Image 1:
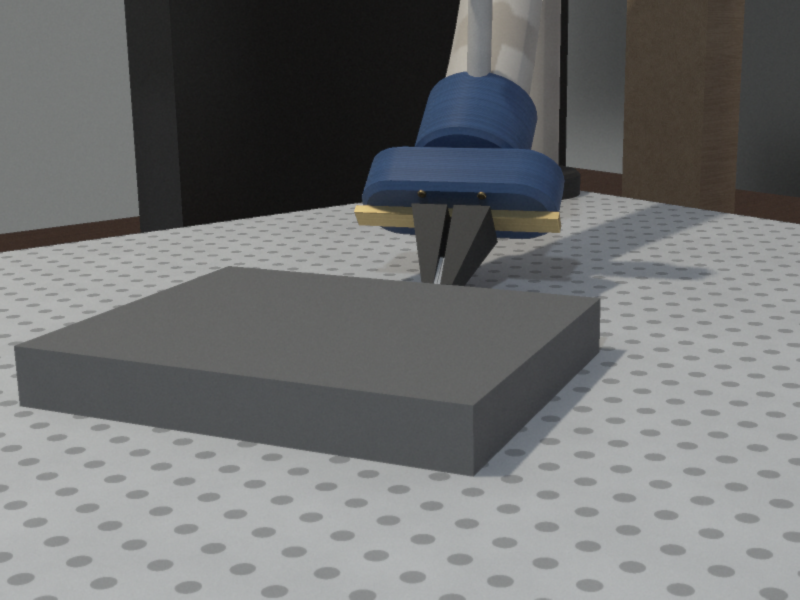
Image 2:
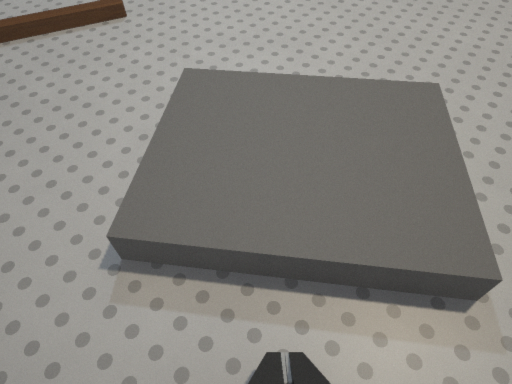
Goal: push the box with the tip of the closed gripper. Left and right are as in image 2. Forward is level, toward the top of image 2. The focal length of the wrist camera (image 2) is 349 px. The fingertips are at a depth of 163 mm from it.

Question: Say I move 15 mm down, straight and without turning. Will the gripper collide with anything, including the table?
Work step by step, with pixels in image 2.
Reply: Path of the gripper's tip: (284, 362) to (283, 369)
Height above the table: 10 mm to -5 mm
After 7 mm, a finger hits the table at (287, 377).
Answer: Yes.
